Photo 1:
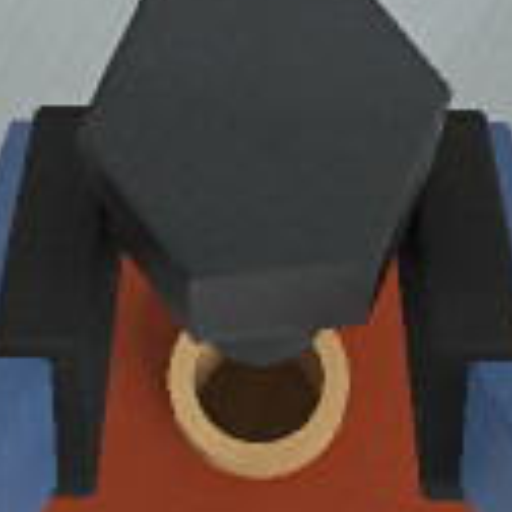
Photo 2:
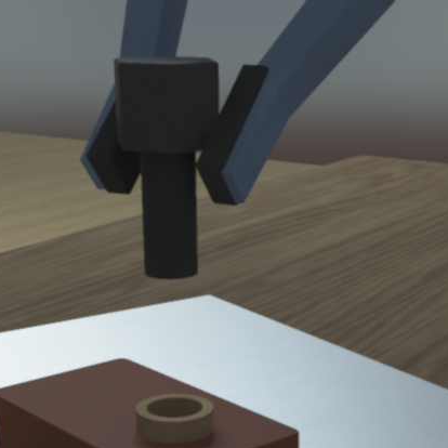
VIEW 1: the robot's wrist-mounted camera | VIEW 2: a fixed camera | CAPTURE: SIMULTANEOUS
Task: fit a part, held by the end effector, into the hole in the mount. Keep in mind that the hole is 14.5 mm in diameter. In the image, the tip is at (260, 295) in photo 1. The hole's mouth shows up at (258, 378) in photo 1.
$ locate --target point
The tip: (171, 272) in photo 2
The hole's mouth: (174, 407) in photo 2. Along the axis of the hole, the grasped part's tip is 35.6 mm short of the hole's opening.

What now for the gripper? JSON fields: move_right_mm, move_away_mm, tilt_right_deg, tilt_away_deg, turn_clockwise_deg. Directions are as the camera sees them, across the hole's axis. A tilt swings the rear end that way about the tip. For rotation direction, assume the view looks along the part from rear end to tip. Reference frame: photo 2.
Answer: {"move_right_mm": 0.0, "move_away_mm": 0.1, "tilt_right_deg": 0, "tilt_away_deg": 0, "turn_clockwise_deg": 0}
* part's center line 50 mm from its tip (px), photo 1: (265, 111)
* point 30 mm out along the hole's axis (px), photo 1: (260, 311)
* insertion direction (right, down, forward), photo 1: [-0.01, 0.33, 0.94]
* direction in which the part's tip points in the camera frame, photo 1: [-0.01, 0.33, 0.94]
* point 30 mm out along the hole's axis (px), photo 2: (171, 294)
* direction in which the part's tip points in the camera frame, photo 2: [-0.01, 0.94, 0.34]
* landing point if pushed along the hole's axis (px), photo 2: (174, 407)
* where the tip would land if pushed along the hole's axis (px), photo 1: (258, 377)

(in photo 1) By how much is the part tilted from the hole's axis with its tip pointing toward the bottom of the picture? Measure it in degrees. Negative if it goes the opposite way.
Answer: 0.1
